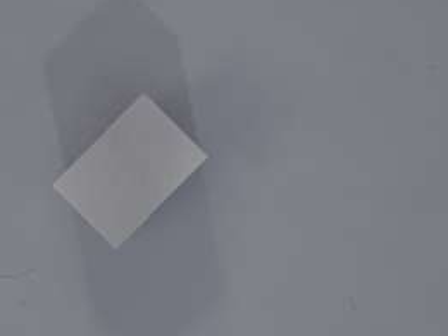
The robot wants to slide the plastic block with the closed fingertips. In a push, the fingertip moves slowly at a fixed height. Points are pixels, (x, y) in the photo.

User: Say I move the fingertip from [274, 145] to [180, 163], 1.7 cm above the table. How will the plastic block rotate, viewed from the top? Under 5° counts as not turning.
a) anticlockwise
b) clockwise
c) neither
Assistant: c

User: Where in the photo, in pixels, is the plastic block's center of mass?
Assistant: [132, 172]

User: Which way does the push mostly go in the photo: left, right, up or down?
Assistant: left
